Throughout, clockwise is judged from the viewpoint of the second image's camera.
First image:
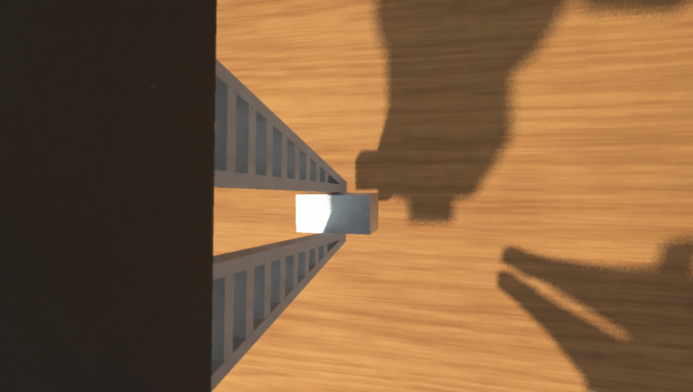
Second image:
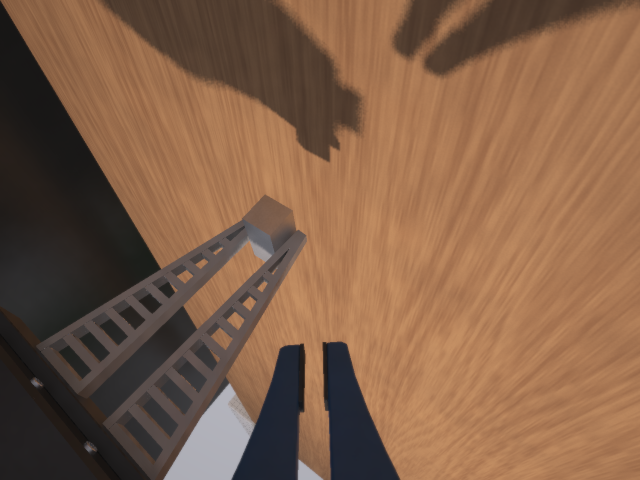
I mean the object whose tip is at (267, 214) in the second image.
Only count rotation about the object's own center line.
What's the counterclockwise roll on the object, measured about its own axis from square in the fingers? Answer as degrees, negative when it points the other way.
4.7
